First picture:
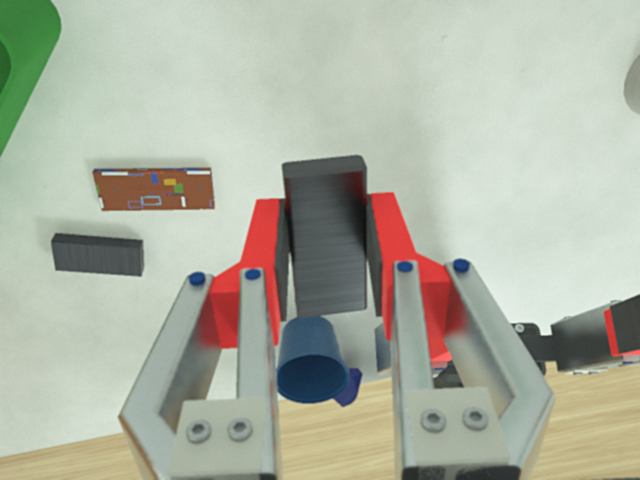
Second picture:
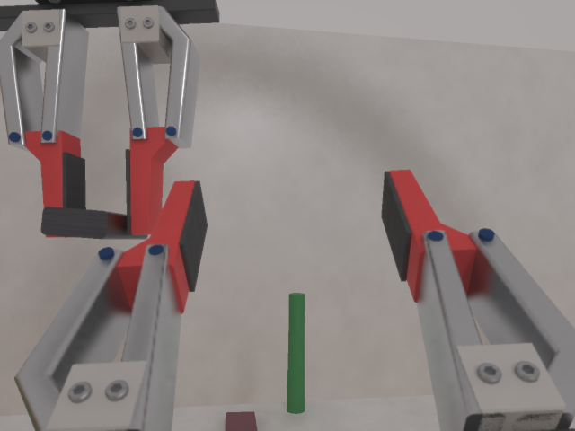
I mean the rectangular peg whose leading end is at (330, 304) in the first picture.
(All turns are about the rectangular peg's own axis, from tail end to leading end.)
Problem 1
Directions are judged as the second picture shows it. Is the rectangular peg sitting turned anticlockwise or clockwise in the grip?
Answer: clockwise
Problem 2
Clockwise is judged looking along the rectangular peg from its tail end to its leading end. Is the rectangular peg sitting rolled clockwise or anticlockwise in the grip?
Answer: anticlockwise
